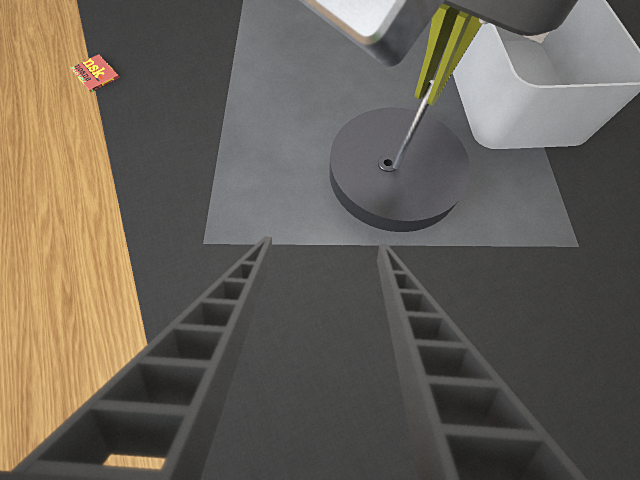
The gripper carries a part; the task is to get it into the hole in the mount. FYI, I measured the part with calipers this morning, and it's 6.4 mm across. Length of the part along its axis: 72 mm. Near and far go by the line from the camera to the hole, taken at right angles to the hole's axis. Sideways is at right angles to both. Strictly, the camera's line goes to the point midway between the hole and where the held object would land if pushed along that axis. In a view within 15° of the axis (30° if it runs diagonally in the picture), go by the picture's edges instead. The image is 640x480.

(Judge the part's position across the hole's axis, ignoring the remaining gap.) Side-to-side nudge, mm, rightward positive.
-7 mm
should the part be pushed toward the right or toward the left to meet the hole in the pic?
toward the left
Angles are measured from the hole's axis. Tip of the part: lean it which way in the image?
Right
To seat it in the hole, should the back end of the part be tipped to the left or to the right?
left
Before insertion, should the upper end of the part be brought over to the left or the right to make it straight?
left
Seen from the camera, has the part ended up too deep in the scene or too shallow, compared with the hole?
Too shallow
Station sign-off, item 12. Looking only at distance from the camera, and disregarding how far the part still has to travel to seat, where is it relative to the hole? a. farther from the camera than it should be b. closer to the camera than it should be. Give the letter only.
b
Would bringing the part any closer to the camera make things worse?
Yes
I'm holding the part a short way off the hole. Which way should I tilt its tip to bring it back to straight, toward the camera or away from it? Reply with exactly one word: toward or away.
away
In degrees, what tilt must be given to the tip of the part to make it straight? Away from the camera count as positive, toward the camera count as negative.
+15.8°
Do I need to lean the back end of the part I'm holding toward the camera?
Yes.
